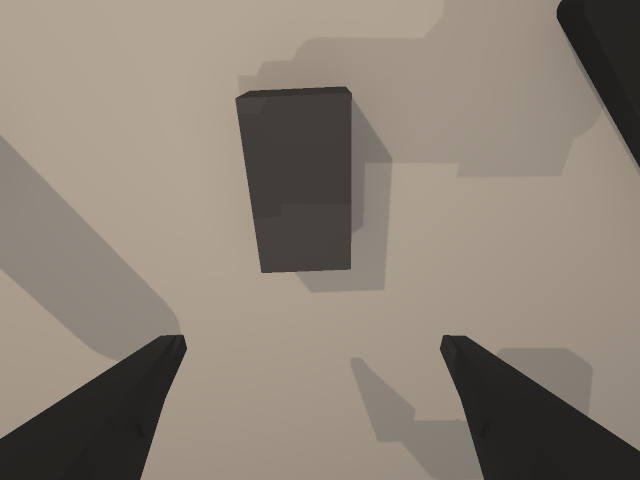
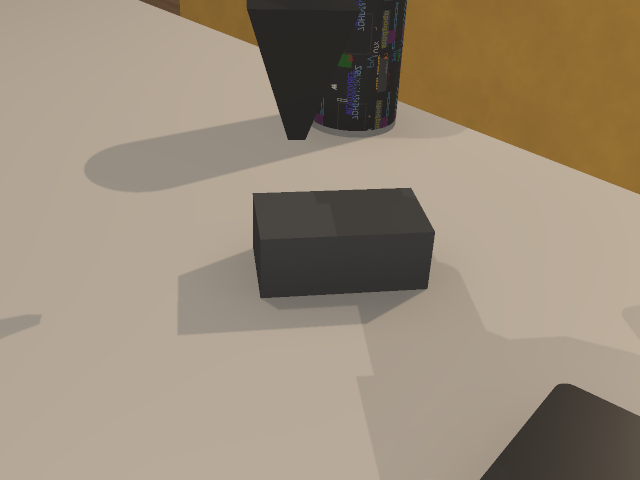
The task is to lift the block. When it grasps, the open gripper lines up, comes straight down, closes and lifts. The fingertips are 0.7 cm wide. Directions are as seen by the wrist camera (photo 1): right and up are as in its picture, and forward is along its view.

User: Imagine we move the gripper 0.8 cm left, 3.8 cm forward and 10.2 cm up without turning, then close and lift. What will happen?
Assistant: It's held firmly, and lifts cleanly.

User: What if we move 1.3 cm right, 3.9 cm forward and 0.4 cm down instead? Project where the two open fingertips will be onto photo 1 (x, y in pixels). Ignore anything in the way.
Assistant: (248, 324) and (437, 324)

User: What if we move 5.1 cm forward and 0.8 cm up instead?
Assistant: (227, 292) and (403, 293)

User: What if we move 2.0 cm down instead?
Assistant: (185, 400) and (440, 400)

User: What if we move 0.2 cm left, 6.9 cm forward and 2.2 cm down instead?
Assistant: (233, 344) and (391, 344)

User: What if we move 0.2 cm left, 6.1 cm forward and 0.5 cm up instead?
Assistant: (229, 295) and (395, 296)
